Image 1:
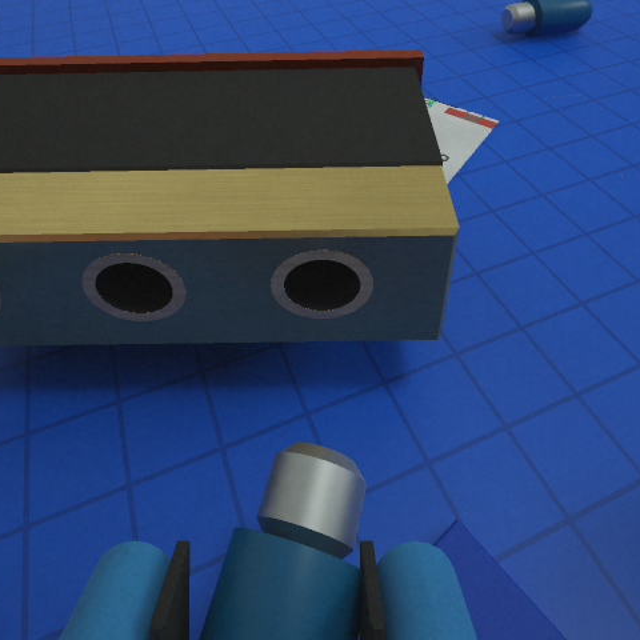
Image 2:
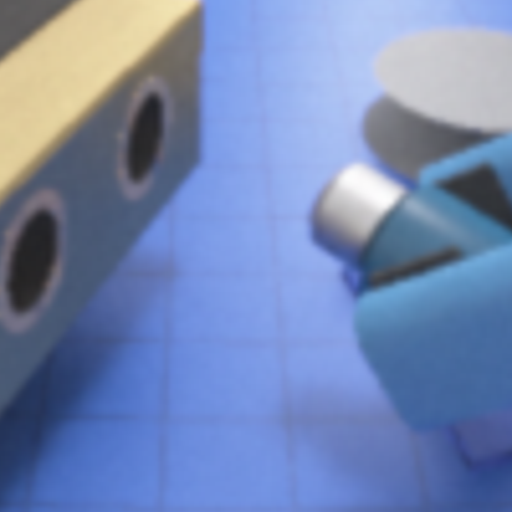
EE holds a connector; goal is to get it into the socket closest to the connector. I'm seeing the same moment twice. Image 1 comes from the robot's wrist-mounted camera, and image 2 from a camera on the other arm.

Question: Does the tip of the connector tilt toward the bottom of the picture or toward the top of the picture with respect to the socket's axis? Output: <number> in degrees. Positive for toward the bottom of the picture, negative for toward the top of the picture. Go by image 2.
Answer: -19

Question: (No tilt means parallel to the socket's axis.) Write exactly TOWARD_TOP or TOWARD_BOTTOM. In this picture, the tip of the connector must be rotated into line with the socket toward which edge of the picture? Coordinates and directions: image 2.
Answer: TOWARD_BOTTOM

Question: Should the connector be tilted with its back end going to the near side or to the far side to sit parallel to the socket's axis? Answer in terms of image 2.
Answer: far side

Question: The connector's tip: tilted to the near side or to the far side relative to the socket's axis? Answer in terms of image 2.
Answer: far side

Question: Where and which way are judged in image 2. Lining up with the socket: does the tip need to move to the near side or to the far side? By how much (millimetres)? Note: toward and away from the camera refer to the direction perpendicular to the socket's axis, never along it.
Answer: 2 mm to the near side

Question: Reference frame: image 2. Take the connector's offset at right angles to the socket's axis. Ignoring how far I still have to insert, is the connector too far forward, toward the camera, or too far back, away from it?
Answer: It's too far back.

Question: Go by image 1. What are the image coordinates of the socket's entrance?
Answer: (322, 286)

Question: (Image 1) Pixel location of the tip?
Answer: (323, 455)

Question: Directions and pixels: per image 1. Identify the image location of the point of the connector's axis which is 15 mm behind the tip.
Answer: (298, 560)

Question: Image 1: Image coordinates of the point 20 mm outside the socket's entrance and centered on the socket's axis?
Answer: (323, 371)

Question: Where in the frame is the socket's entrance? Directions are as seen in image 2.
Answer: (145, 137)

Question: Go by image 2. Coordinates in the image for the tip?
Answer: (328, 197)

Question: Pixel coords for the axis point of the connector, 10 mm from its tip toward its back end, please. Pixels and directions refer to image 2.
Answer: (376, 228)

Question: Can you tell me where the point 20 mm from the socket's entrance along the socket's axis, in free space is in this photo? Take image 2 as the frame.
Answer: (254, 161)

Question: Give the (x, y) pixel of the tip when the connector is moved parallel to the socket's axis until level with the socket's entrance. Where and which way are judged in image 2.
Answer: (145, 156)

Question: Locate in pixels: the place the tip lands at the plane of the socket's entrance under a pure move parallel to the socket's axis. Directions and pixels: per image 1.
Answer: (322, 297)
